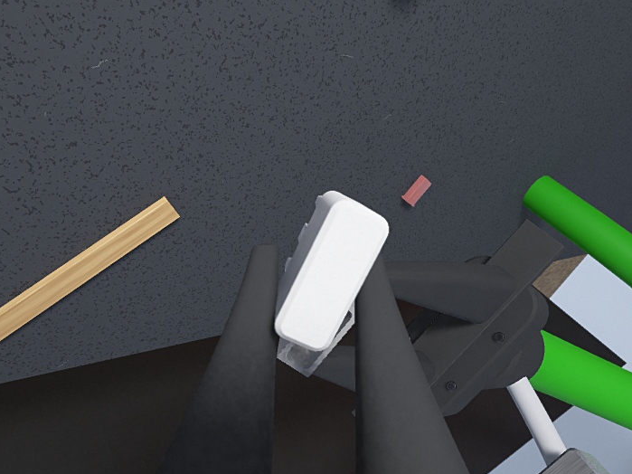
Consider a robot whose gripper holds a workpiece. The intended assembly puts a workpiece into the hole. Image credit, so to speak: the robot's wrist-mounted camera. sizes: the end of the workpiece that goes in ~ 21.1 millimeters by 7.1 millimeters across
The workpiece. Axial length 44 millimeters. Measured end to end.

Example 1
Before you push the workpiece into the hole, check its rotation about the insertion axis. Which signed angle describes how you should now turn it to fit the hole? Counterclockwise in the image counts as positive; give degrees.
-10°

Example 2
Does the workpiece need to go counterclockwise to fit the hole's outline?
No

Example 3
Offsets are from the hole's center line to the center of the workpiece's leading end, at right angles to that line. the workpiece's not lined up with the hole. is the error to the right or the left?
to the left

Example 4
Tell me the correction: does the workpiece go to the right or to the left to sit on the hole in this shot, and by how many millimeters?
To the right, 1 millimeter

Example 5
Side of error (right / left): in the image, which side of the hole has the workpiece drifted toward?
Left

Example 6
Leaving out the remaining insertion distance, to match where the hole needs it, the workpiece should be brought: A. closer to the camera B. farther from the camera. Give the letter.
B

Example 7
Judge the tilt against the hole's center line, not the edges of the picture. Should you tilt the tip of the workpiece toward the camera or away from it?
toward

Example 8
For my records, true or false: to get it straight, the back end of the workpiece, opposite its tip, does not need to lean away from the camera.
False

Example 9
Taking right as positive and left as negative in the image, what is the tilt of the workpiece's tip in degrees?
-4°

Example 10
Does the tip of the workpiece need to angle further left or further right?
Further right

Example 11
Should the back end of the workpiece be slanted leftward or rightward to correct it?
It should be slanted leftward.

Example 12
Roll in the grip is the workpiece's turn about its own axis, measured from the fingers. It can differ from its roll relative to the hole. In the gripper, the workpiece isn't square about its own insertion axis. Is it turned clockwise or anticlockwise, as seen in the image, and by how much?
clockwise, 26°

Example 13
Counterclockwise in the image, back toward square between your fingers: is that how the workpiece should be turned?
Yes
